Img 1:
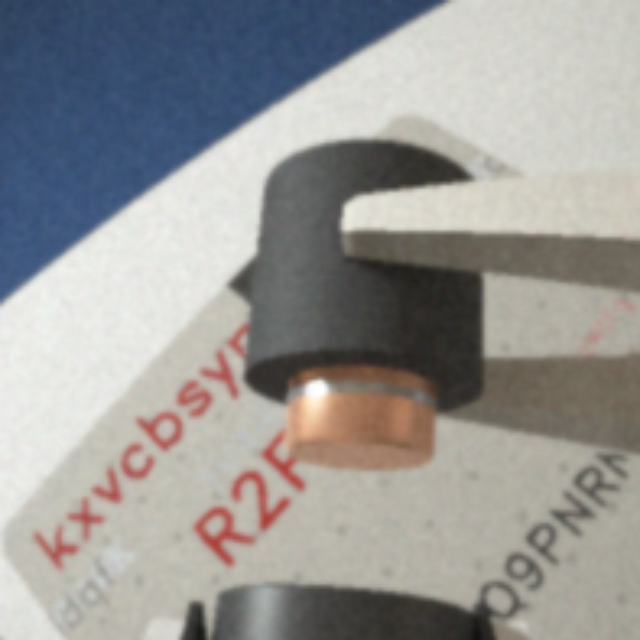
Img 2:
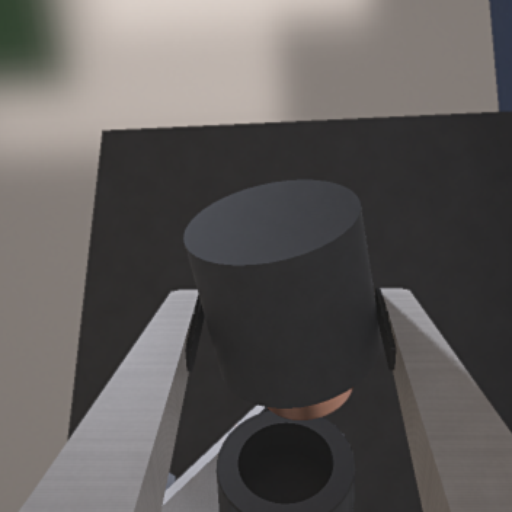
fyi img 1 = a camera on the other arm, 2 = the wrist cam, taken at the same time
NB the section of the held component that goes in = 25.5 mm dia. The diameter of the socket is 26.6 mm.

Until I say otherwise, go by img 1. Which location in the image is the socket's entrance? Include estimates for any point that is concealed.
(344, 609)
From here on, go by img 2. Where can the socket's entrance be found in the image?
(285, 460)
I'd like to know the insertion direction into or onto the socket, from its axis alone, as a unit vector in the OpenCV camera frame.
[0.01, 0.93, 0.37]
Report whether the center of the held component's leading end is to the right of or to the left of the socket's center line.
right
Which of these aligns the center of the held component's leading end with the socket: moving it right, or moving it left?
left
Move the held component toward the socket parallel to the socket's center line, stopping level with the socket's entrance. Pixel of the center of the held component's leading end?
(307, 459)
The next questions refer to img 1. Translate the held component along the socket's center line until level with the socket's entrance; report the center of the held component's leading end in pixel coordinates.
(346, 615)
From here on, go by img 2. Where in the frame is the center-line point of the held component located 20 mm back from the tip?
(294, 321)
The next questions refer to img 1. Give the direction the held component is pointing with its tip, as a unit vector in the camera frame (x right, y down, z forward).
[-0.06, 0.97, -0.25]
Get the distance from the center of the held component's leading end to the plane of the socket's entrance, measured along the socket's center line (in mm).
26.6 mm
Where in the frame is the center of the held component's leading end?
(359, 458)
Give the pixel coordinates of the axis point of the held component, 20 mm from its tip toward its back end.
(365, 345)
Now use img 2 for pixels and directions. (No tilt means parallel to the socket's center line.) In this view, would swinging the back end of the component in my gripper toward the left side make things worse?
Yes
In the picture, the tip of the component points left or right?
right
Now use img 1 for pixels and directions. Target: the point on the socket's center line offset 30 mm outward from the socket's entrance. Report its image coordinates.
(359, 425)
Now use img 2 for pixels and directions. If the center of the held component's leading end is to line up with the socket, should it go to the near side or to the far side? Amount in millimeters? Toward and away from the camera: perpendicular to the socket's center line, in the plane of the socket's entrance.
near side, 0.2 mm
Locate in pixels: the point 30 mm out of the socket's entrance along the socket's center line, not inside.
(284, 374)
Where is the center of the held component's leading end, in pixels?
(307, 384)
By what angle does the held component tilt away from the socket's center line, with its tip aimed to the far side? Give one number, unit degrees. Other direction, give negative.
-1
